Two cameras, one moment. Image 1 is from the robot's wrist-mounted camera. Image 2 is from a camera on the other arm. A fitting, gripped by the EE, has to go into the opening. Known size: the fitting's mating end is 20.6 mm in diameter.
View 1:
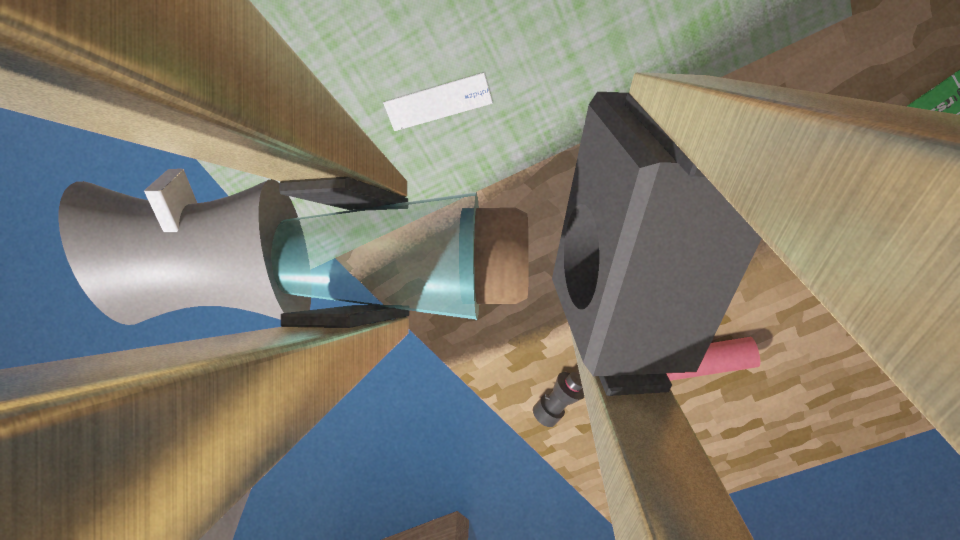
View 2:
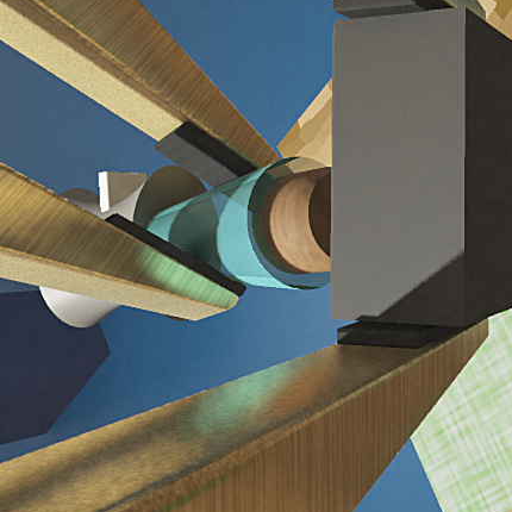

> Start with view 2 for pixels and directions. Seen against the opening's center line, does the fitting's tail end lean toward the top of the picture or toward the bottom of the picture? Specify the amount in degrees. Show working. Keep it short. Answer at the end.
Tip at (345, 216)
50 mm back along its center line: (185, 241)
If it were straight, that would be at (150, 216)
The difference has a component of 26.0 px toward the bottom of the picture
At about 4.45 px/mm, that's 26.0 / 4.45 = 5.8 mm
Its tail end leans asin(5.8 / 50) = 7° that way, so its tip points toward the top of the picture
=> 7 degrees down
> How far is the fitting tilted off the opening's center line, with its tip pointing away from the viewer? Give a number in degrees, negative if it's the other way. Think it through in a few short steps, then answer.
Tip at (345, 216)
50 mm back along its center line: (185, 241)
If it were straight, that would be at (150, 216)
The difference has a component of 32.1 px away from the viewer
At about 4.01 px/mm, that's 32.1 / 4.01 = 8.0 mm
Its tail end leans asin(8.0 / 50) = 9° that way, so its tip points toward the viewer
=> -9
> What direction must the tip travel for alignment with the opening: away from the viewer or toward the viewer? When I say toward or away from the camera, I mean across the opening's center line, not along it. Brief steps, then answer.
View 2: tip at (345, 216), opening at (381, 205)
View 1: tip at (526, 255), opening at (579, 257)
Let g be the gap along the axis, d the offset away from view 2's camera, and s the offset downward in view 2
s ≈ 2.2 mm
In view 2 it looks 6.7 mm out along the axis: 0.84 g - 0.55 d + 0.01 s = 6.7
In view 1 it looks 11.1 mm out along the axis: 0.94 g + 0.27 d + 0.2 s = 11.1
Solving: g = 10.3 mm, d = 3.6 mm
=> toward
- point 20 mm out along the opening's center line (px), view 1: (485, 257)
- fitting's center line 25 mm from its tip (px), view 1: (411, 256)
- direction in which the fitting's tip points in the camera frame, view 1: [1.00, 0.00, -0.05]
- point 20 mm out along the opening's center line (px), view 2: (292, 205)
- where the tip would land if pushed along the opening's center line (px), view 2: (392, 216)
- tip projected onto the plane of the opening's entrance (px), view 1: (573, 255)
